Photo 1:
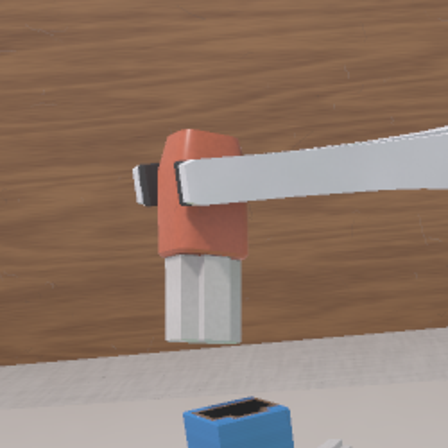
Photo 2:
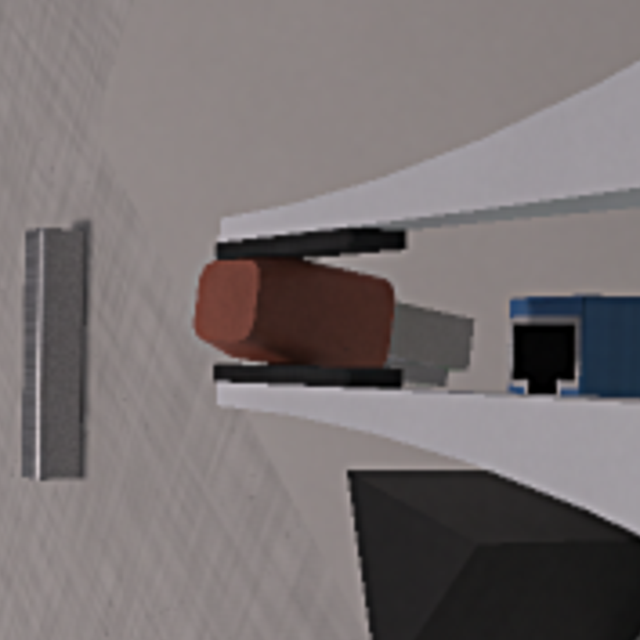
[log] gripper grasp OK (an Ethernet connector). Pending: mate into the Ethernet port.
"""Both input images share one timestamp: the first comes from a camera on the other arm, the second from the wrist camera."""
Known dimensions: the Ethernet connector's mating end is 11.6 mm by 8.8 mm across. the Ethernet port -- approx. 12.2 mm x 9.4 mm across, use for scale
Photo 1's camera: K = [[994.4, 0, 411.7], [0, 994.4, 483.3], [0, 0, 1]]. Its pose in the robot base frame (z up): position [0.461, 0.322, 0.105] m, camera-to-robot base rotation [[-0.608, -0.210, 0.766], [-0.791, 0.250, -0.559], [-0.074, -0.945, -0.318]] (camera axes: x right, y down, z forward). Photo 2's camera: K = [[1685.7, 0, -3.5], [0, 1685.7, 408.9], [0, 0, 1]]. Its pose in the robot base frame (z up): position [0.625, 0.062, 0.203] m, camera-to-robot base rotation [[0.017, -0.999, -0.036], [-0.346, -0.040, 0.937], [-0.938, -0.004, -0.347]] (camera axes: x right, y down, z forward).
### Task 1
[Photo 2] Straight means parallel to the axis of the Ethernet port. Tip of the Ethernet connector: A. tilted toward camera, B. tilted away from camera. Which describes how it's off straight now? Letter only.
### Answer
B
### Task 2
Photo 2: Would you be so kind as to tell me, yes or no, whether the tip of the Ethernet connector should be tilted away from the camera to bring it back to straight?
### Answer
No
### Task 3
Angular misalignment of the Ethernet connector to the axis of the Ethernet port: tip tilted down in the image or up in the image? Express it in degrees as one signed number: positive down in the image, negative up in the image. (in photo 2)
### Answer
7
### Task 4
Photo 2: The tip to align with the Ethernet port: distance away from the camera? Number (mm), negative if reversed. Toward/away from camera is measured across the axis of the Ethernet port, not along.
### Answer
-4.2
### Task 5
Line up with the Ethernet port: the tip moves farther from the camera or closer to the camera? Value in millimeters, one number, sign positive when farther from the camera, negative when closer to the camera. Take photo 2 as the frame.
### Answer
-4.2
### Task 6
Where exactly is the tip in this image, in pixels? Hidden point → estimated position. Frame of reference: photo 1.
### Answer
x=203, y=342
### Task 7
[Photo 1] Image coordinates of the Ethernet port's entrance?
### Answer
x=235, y=409
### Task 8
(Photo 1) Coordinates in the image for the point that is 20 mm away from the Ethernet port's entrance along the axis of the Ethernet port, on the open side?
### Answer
x=220, y=301
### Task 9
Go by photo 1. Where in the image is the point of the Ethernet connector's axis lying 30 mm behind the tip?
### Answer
x=203, y=172
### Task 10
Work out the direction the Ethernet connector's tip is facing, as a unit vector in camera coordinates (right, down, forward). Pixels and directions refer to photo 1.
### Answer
[-0.02, 1.00, 0.09]
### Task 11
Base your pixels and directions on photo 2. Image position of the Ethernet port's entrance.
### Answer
x=543, y=351
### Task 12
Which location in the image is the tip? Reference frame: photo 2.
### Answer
x=438, y=344
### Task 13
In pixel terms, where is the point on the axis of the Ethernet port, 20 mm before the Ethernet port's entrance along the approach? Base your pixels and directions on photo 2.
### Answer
x=411, y=349
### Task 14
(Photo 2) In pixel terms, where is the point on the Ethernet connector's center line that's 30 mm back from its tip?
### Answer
x=263, y=308
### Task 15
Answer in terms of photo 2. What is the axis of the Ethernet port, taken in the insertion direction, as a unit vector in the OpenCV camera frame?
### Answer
[0.94, 0.00, 0.35]
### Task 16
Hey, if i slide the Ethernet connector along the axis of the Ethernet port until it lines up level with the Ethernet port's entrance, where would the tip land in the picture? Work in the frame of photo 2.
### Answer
x=523, y=346
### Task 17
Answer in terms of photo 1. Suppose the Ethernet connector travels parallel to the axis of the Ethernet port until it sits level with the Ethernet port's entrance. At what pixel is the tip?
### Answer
x=213, y=413
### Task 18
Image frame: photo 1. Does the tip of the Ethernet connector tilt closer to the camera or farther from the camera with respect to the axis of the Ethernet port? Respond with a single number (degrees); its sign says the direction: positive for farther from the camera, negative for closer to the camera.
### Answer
-12
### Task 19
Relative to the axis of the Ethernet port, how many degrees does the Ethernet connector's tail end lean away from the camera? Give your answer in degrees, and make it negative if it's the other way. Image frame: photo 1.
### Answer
12
